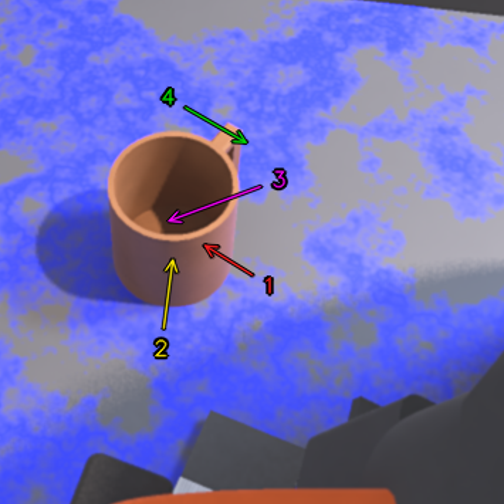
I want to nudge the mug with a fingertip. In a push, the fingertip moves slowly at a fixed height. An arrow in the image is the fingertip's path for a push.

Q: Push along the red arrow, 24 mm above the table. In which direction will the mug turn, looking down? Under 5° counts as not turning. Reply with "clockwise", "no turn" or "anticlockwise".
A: no turn
